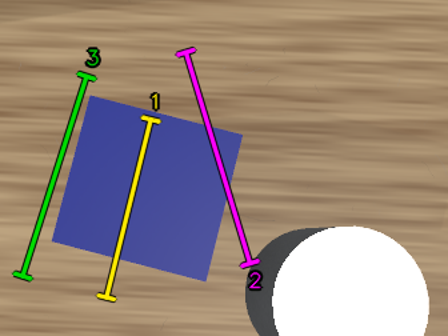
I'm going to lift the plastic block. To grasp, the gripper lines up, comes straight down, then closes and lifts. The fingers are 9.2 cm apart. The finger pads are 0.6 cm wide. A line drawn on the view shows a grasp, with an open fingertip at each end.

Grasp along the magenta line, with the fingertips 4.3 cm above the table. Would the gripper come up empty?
Yes
